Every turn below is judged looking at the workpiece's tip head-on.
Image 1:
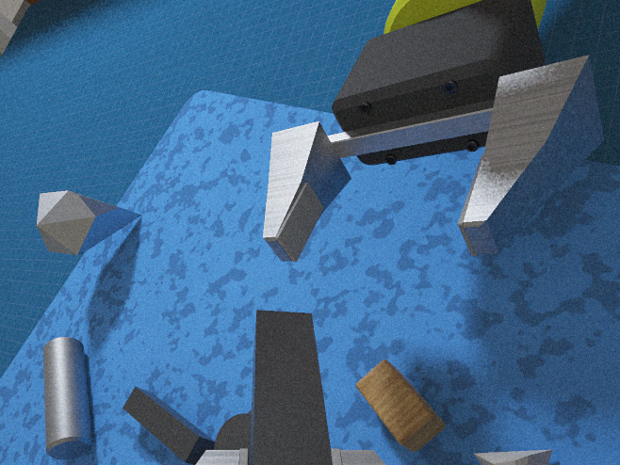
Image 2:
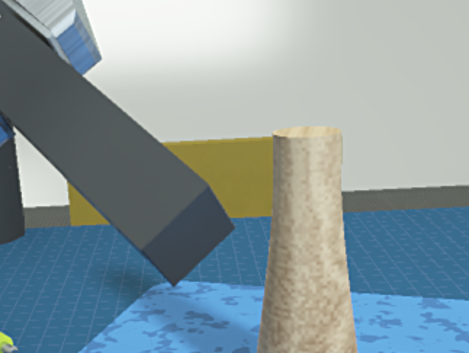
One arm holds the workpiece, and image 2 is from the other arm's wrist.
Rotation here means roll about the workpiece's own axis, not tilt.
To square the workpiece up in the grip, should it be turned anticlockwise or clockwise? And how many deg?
Clockwise, 4.1°

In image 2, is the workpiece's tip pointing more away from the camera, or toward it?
Toward
